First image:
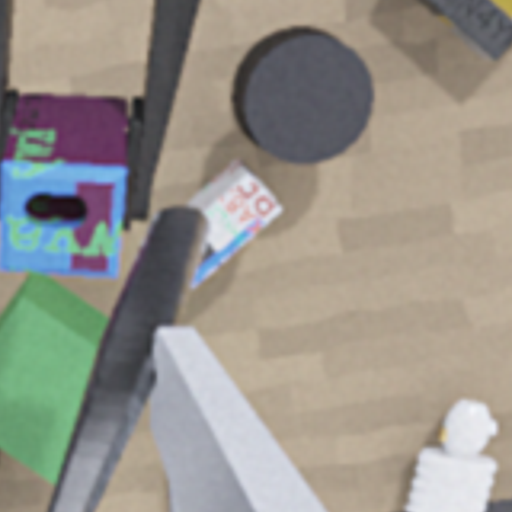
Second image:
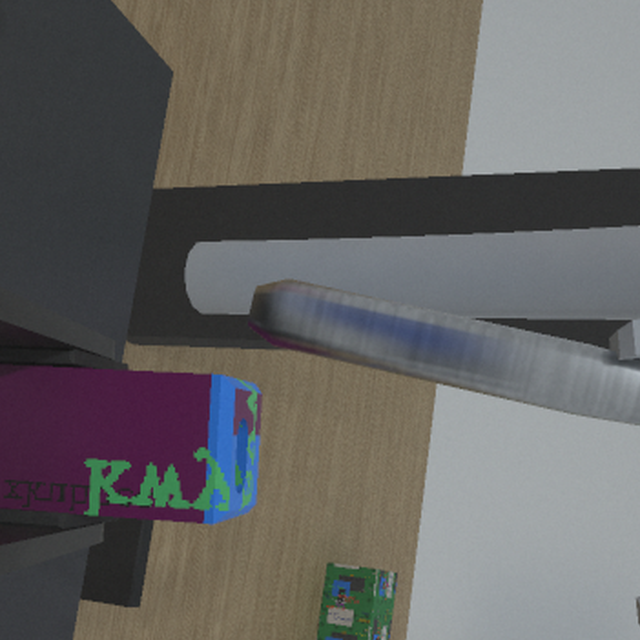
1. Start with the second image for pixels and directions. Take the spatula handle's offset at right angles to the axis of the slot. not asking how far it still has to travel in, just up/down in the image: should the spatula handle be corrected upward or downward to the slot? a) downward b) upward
a
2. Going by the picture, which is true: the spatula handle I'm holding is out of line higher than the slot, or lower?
higher
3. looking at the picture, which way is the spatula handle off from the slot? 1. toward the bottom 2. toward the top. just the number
2
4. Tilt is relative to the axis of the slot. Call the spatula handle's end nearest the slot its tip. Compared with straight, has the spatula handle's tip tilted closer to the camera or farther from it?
Closer to the camera.
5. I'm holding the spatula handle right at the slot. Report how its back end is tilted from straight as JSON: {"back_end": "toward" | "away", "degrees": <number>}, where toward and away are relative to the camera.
{"back_end": "away", "degrees": 3}
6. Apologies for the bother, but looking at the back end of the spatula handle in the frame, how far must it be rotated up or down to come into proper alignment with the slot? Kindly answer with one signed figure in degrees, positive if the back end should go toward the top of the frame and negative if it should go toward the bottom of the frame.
+10°
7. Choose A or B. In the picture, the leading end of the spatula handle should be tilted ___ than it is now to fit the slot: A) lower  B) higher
A
